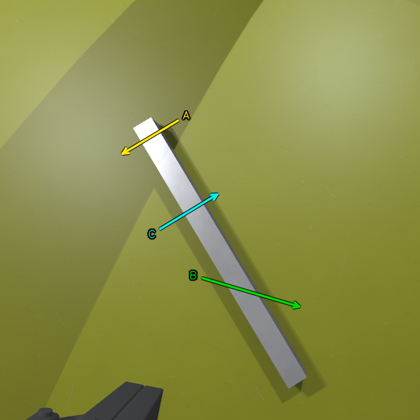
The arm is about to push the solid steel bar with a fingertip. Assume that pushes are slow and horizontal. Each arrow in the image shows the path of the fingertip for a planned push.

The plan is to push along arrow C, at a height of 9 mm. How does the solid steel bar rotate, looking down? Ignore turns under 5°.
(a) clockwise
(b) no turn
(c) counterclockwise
a
